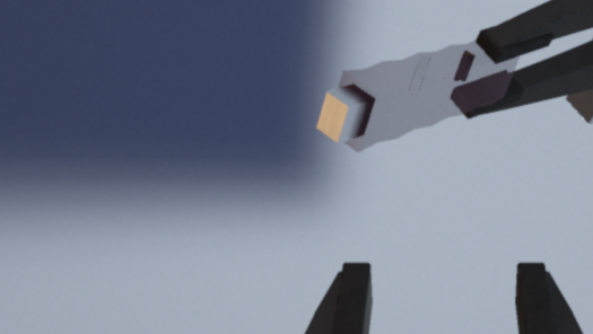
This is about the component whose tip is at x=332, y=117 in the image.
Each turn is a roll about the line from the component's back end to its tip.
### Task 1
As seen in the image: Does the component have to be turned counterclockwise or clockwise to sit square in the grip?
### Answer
clockwise

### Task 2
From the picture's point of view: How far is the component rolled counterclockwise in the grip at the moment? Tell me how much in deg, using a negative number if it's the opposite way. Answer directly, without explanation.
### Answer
12

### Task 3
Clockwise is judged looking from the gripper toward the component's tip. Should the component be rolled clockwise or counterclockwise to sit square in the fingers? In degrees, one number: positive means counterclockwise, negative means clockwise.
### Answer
12

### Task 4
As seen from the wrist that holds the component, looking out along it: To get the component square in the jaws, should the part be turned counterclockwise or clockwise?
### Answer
counterclockwise
